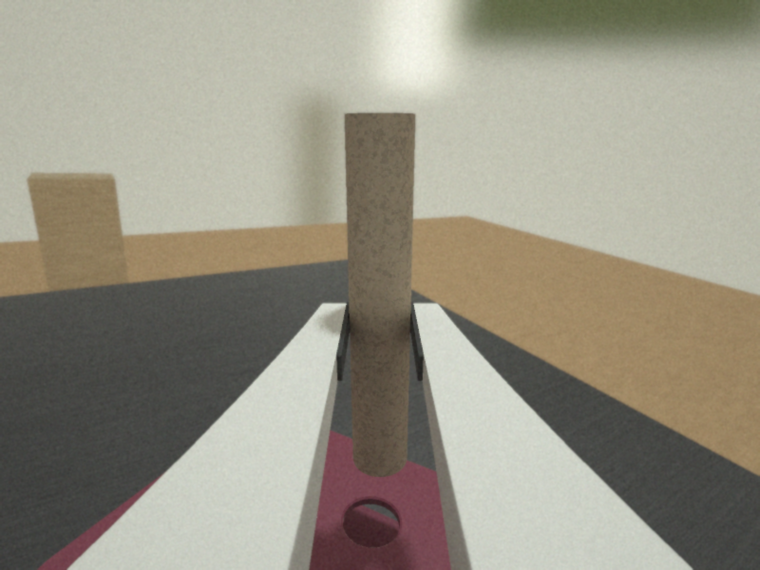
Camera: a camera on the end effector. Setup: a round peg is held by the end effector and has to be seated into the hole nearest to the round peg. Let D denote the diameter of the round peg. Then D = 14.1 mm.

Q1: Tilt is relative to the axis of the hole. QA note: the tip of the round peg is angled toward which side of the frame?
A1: Right
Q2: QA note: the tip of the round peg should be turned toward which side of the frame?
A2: Left
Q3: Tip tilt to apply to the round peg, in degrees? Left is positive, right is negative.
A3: +4°
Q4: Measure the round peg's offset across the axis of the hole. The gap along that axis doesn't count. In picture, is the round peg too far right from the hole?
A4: Yes
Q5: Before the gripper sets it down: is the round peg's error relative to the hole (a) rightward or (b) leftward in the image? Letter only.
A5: a
